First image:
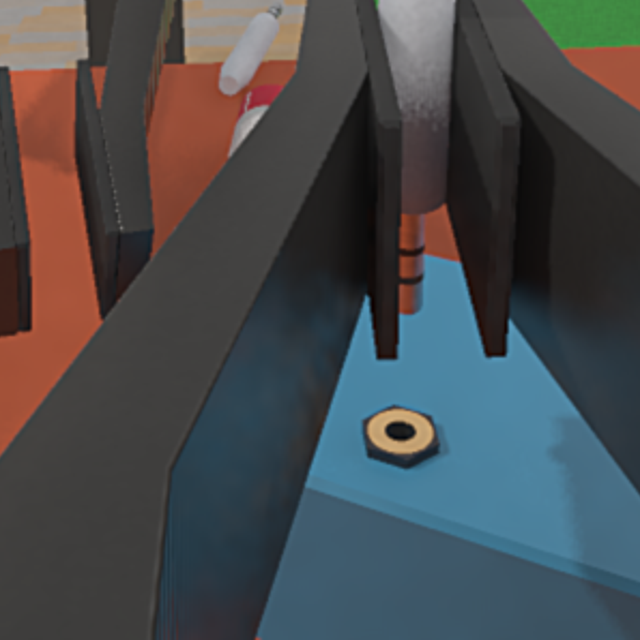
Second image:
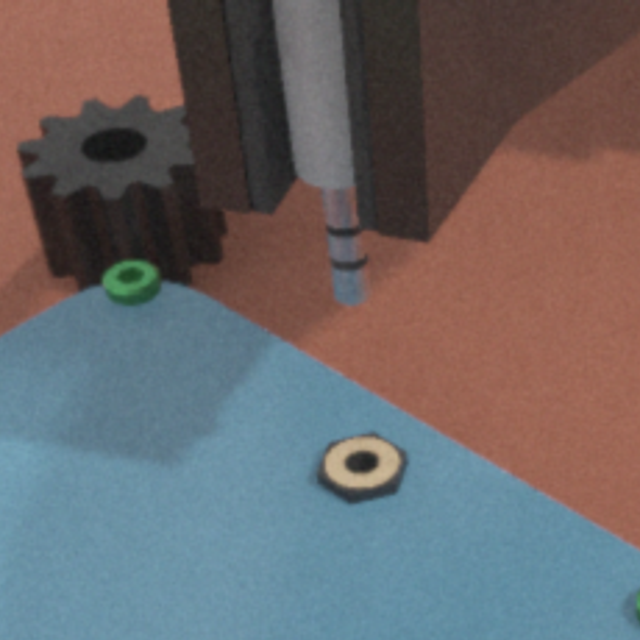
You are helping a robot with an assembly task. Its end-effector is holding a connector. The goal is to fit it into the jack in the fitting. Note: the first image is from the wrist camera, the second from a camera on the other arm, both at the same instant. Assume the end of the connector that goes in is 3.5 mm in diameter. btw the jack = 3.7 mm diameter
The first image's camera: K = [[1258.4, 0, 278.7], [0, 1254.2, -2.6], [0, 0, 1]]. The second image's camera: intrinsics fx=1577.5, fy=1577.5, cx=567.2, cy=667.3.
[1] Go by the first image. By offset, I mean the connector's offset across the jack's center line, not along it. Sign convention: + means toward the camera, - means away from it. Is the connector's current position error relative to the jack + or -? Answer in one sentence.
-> The error is +.
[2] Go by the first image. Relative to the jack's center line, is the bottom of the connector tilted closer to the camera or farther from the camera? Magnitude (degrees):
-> 0°
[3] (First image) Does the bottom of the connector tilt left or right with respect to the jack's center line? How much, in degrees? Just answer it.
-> 0°
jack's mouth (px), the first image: (400, 431)
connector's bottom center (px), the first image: (406, 309)
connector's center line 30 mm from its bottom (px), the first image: (414, 57)
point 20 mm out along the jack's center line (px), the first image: (404, 283)
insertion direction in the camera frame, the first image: [0.01, 0.94, 0.35]
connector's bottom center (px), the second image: (353, 298)
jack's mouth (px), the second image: (362, 462)
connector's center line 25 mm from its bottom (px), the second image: (324, 44)
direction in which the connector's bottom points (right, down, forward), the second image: [-0.01, 0.65, 0.76]
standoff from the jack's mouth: 18 mm
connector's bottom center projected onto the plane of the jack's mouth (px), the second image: (370, 446)
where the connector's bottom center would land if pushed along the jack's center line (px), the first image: (402, 446)
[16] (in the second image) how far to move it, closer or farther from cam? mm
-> closer, 2 mm
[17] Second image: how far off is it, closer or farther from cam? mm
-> farther, 2 mm
